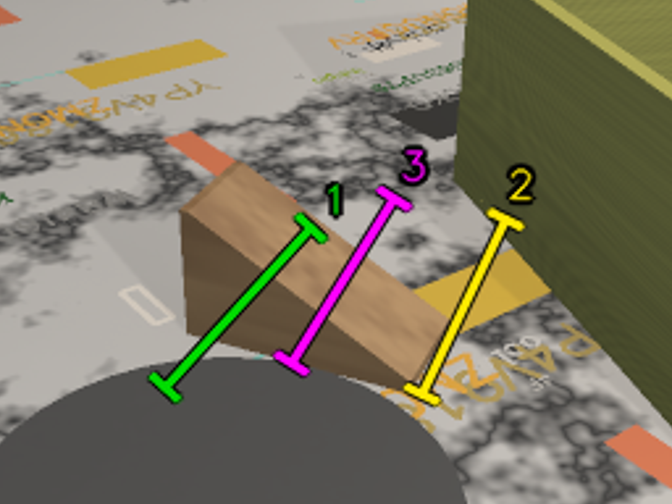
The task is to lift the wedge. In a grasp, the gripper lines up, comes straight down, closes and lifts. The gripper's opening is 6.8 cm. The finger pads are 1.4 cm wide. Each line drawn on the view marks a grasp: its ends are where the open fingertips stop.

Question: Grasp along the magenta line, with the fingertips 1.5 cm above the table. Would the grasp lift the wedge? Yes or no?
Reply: Yes
